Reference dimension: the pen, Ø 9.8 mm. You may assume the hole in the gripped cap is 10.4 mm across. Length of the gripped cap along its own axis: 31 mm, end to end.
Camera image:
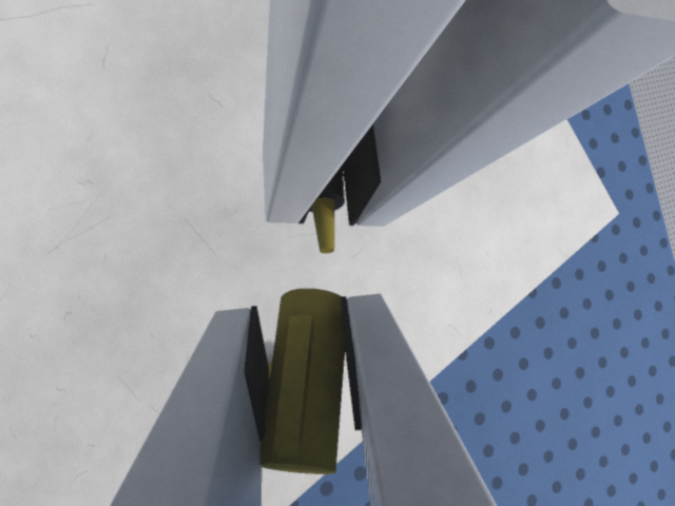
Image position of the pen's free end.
[327, 250]

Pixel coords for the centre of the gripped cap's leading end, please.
[314, 301]

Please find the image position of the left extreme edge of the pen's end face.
[319, 251]

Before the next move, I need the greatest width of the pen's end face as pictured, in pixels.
15

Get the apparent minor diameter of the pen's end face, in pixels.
6

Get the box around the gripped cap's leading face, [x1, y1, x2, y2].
[280, 287, 348, 313]

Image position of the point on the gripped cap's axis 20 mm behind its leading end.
[303, 405]

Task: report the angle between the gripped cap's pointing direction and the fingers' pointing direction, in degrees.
33

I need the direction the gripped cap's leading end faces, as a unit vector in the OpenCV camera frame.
[0.08, -0.89, 0.45]

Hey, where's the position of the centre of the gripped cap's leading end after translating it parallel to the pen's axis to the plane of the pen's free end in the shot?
[311, 257]

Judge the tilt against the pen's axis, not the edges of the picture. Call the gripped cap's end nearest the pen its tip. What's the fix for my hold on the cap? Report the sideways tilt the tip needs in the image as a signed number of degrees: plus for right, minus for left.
-9°

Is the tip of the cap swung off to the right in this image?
Yes.

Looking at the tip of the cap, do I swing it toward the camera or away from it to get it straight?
Toward

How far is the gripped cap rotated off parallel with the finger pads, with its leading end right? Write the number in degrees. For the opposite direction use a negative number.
+10

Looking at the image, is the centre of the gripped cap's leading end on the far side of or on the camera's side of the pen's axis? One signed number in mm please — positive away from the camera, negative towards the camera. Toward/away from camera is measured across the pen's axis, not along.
+2.8
